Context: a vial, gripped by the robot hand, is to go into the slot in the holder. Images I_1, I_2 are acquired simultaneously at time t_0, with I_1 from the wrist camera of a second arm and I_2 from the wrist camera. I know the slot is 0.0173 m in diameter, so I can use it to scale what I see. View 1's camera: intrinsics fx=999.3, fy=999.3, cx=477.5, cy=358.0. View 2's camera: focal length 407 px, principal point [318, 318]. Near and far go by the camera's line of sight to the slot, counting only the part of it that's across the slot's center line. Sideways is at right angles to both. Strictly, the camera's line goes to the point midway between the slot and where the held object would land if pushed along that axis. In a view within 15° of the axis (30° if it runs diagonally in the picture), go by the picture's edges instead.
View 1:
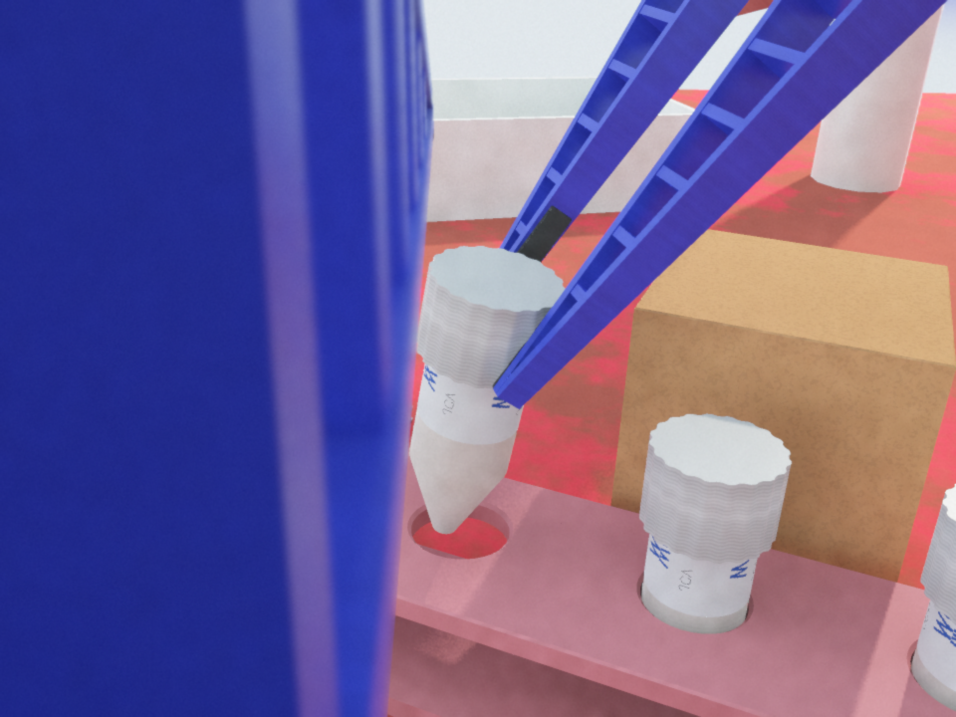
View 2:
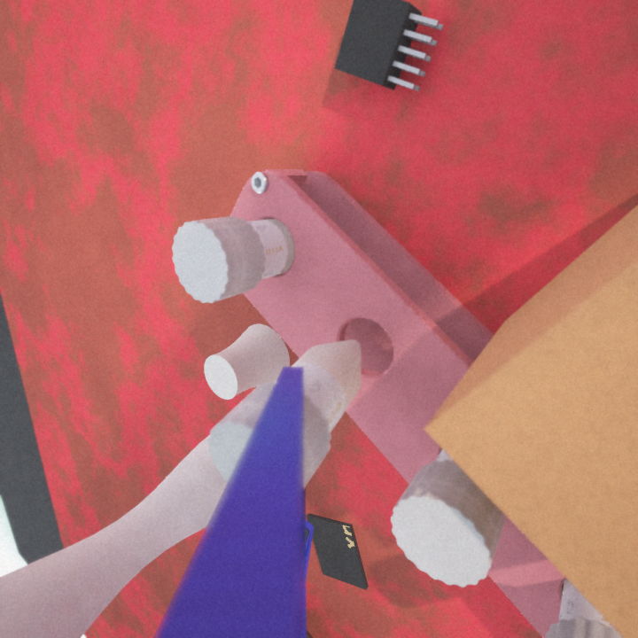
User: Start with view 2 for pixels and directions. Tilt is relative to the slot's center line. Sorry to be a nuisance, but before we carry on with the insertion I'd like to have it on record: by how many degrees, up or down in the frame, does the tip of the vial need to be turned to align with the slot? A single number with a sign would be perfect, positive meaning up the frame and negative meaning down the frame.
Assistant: -10°
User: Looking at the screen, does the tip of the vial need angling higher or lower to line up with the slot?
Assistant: Lower
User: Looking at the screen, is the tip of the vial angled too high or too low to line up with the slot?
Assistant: Too high
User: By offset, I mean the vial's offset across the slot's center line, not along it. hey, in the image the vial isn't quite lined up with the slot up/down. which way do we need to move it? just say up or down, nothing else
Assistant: down
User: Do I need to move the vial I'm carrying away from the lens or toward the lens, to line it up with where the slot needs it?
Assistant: I need to move it toward the lens.
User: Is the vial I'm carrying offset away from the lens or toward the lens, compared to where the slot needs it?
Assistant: It's offset away from the lens.
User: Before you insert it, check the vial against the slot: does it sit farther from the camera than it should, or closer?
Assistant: Farther
